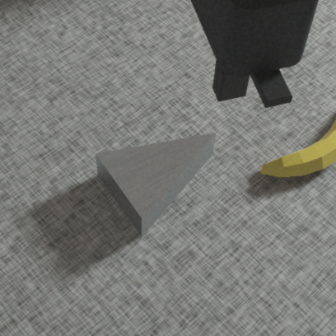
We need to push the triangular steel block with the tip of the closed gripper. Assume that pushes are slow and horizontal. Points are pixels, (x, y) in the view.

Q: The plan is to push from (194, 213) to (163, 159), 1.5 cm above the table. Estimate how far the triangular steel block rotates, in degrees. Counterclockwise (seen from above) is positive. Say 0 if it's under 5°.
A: 39
